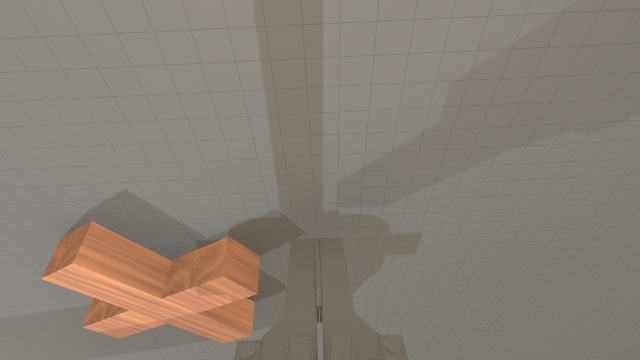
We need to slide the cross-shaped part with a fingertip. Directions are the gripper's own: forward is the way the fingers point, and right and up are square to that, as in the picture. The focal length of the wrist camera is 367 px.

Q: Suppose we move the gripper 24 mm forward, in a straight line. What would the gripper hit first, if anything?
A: The table
